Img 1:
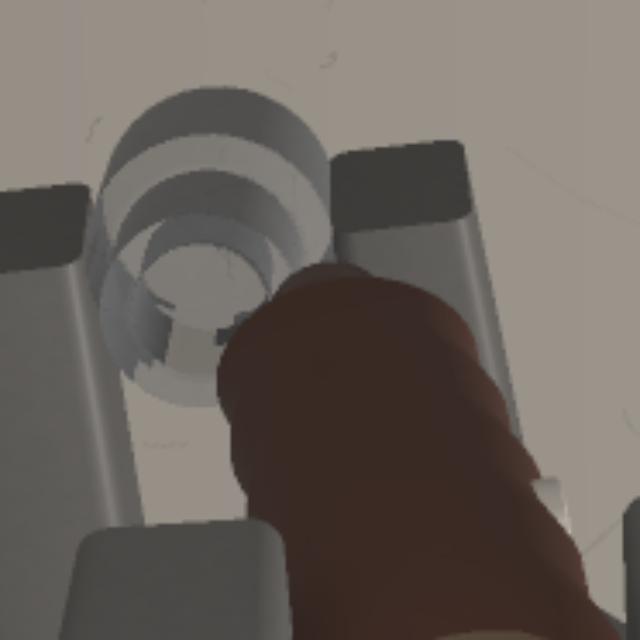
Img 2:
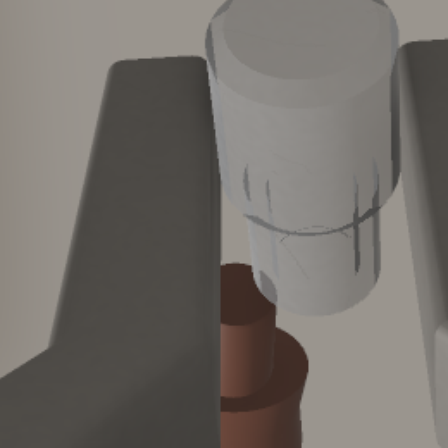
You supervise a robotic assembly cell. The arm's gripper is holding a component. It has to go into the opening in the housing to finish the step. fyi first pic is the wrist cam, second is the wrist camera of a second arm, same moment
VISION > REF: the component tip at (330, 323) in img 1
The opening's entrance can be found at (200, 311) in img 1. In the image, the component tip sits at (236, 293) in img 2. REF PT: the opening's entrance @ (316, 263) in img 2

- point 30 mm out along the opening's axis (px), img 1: (164, 513)
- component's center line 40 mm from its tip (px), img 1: (432, 619)
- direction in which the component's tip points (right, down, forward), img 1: [-0.11, -0.27, 0.96]
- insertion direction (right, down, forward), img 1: [-0.01, -0.27, 0.96]
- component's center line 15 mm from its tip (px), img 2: (231, 414)
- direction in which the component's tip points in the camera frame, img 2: [0.04, -0.75, -0.66]
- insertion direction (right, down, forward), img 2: [-0.06, -0.74, -0.68]
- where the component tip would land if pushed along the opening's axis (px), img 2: (234, 277)
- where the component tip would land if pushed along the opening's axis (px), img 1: (330, 312)
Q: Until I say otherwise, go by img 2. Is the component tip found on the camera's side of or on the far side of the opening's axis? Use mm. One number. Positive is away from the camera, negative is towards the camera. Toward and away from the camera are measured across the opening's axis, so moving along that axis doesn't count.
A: -1
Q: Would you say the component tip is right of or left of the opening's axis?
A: left
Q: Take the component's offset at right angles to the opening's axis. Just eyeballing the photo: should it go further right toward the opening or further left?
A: It should go further right.
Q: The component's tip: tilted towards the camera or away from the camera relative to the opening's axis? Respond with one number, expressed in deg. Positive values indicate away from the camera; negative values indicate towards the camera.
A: 0
